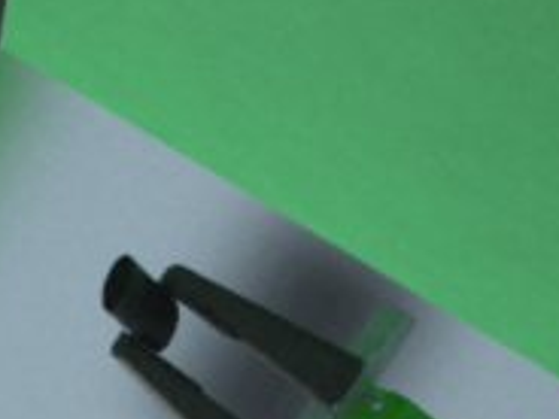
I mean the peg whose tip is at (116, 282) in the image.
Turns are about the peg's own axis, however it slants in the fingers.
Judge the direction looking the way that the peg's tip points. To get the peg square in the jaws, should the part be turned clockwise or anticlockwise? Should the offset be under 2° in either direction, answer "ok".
Anticlockwise
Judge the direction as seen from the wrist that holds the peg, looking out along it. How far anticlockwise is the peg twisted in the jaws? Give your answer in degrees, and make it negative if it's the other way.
-22
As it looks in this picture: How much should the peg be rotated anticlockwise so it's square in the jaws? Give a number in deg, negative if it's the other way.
-22
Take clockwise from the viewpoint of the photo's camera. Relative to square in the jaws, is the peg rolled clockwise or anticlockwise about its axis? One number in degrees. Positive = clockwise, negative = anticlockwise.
-22
